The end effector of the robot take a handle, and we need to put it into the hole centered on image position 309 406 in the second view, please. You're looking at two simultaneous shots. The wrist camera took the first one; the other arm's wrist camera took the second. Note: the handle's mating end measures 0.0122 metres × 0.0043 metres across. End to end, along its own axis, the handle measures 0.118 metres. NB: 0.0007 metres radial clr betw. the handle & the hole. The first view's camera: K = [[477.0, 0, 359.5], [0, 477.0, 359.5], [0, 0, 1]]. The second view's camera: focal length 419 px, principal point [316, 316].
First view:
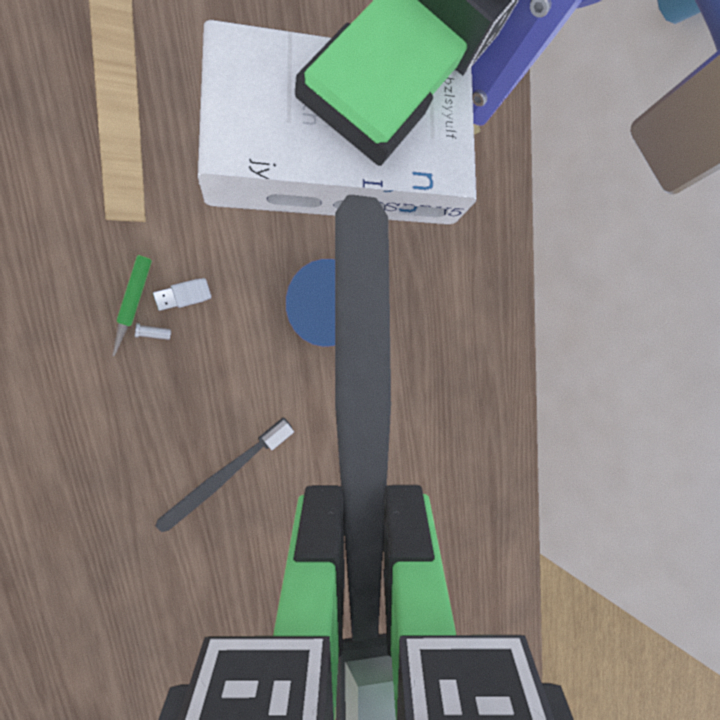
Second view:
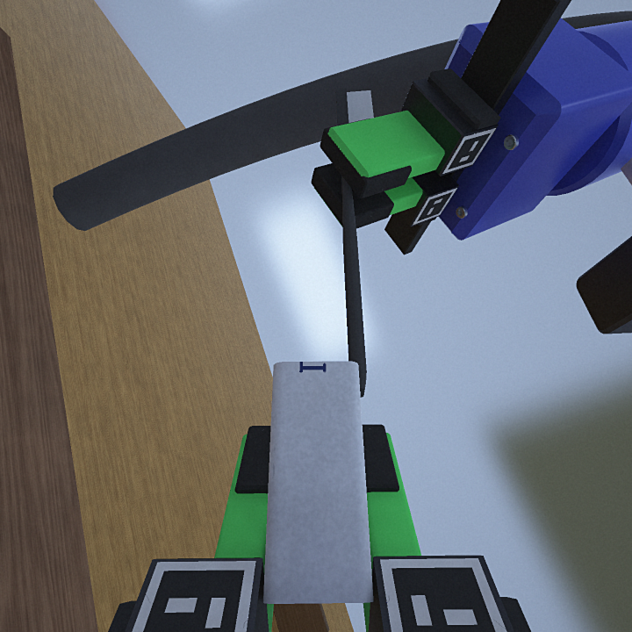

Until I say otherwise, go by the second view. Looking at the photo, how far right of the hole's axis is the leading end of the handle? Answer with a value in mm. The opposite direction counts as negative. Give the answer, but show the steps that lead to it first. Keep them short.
Leading end at [358, 393], hole at [309, 406]
Gap along the axis ≈ 4.0 mm
Pushed straight in, it lands at [359, 408]
Its miss has a component of 50.2 px right
Scale that way ≈ 4.11 px/mm
Offset = 50.2 / 4.11 = 12.2 mm
=> +12.2
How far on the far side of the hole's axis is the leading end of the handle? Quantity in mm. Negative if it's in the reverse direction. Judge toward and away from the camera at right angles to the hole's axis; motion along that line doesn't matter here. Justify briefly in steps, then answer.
The second view: leading end at [358, 393], hole at [309, 406]
The first view: leading end at [361, 198], hole at [360, 206]
Let g be the gap along the axis, d the offset away from the second view's camera, and s the offset to the right in the second view
s ≈ 12.2 mm
In the second view it looks 3.2 mm out along the axis: 0.96 g - 0.3 d + 0.02 s = 3.2
In the first view it looks 0.4 mm across the axis (right is positive): -0.97 d + 0.24 s = 0.4
Solving: g = 3.9 mm, d = 2.6 mm
=> +2.6
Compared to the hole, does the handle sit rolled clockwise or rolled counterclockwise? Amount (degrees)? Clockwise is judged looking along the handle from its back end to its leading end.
4 degrees clockwise
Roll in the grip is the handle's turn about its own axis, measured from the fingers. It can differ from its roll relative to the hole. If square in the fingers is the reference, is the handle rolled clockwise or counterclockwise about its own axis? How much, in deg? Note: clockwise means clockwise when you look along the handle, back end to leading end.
16 degrees clockwise
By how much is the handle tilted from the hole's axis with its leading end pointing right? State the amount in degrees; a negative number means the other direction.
0
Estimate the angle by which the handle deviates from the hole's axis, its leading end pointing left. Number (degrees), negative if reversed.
0
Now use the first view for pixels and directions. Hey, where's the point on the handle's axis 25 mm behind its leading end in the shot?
[362, 307]
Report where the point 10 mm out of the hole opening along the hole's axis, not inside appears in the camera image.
[360, 244]
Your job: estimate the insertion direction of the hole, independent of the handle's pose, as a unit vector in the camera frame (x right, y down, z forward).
[-0.01, -0.99, 0.13]
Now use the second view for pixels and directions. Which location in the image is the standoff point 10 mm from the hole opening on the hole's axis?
[309, 367]
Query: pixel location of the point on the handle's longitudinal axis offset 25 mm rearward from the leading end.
[353, 307]
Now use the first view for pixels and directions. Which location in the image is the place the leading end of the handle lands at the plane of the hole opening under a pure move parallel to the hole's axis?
[361, 181]
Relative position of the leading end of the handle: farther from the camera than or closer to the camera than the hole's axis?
closer
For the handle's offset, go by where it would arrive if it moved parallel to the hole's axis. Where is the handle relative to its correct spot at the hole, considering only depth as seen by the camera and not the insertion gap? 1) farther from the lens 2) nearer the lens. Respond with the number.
2
